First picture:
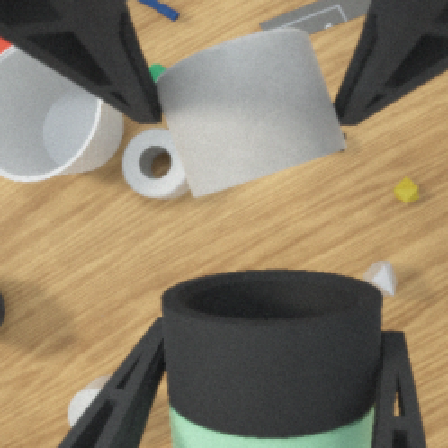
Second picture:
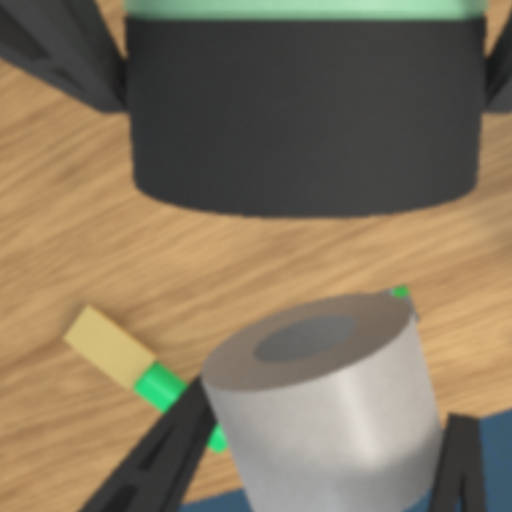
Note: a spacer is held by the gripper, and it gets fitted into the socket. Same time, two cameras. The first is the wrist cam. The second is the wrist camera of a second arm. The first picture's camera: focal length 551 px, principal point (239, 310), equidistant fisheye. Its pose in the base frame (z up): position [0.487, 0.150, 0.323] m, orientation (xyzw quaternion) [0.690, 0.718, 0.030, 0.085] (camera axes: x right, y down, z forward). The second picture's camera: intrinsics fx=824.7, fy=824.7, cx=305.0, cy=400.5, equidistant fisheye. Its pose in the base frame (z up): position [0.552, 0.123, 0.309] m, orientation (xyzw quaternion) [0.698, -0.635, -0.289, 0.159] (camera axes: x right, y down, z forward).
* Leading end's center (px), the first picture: (269, 171)
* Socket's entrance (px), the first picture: (271, 291)
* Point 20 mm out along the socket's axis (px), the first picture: (270, 211)
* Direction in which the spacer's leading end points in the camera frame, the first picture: [0.32, 0.91, 0.25]
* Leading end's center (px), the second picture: (304, 337)
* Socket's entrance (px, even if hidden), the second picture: (305, 169)
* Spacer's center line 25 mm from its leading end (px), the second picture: (343, 457)
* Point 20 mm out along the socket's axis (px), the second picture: (305, 284)
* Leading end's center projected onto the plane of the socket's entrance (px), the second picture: (304, 170)
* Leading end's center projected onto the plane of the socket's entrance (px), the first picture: (271, 292)
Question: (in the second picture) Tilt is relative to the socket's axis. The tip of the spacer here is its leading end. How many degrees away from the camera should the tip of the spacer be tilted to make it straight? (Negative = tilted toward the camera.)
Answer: -4°
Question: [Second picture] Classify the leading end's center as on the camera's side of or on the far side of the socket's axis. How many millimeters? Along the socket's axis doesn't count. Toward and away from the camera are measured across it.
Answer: Camera's side, 0.4 mm
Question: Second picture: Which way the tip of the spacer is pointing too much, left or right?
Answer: It points too much to the left.
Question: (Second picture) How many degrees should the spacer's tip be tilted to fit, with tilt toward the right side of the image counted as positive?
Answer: 17°
